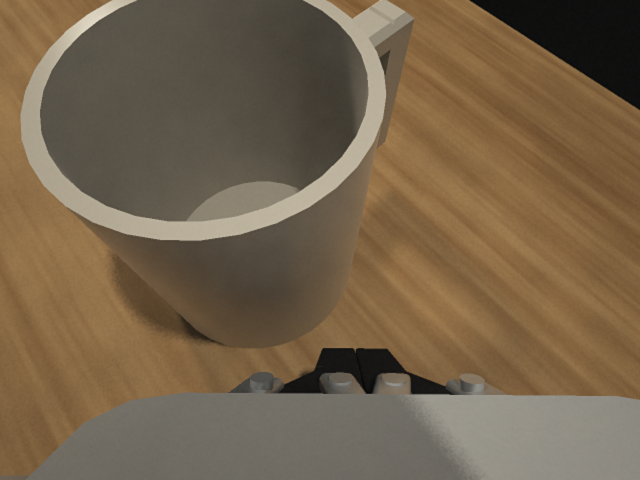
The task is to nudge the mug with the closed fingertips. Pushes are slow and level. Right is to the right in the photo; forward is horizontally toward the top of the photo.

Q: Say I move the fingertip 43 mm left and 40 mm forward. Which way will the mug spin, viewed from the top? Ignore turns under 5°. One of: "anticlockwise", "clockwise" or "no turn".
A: clockwise

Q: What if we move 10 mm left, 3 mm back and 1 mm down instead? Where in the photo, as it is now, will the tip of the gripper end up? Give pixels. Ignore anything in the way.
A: [315, 399]
